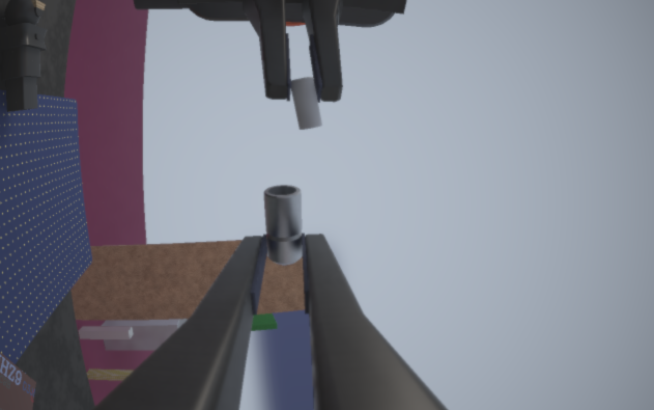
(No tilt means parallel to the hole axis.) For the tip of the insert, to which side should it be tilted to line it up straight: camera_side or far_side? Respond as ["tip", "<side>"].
["tip", "far_side"]
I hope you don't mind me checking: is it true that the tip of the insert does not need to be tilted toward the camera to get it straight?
Yes
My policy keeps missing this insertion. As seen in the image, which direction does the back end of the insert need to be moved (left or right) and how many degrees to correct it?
Right, 10 degrees
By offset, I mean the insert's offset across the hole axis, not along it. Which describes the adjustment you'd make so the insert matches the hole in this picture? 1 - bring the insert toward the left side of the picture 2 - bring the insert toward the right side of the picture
1
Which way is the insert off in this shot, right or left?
It's off to the right.
